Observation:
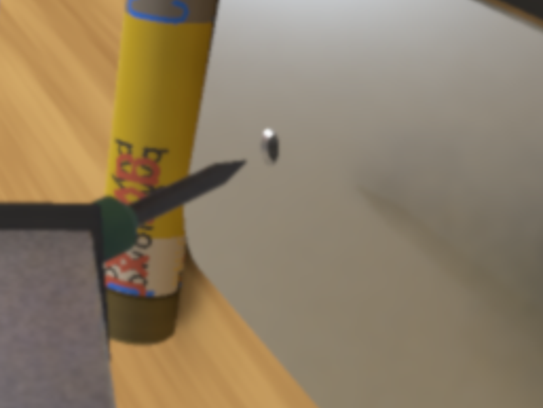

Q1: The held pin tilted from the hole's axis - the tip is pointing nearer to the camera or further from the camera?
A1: Further

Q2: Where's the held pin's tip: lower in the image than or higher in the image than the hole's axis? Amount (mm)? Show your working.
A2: Tip at (245, 161), hole at (270, 147)
Gap along the axis ≈ 8.4 mm
Pushed straight in, it lands at (300, 161)
Its miss has a component of 13.6 px toward the bottom of the picture
Scale that way ≈ 7.18 px/mm
Offset = 13.6 / 7.18 = 1.9 mm
So: Lower, 1.9 mm

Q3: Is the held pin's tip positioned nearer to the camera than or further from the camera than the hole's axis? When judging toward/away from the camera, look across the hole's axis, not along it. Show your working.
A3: Tip at (245, 161), hole at (270, 147)
Gap along the axis ≈ 8.4 mm
Pushed straight in, it lands at (300, 161)
Its miss has a component of 30.3 px nearer to the camera
Scale that way ≈ 3.62 px/mm
Offset = 30.3 / 3.62 = 8.4 mm
So: Nearer

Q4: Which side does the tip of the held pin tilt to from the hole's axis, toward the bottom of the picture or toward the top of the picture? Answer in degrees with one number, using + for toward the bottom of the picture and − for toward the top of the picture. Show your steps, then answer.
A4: Tip at (245, 161)
20 mm back along its center line: (128, 217)
If it were straight, that would be at (107, 161)
The difference has a component of 55.4 px toward the bottom of the picture
At about 7.87 px/mm, that's 55.4 / 7.87 = 7.0 mm
Its back end leans asin(7.0 / 20) = 20° that way, so its tip points toward the top of the picture
So: -20
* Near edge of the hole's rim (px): (277, 147)
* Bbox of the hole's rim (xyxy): [263, 133, 277, 161]
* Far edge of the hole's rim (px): (263, 147)
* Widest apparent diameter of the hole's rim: 28 px
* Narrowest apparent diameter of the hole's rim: 14 px
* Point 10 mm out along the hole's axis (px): (206, 147)
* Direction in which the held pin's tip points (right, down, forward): [0.82, -0.31, 0.48]
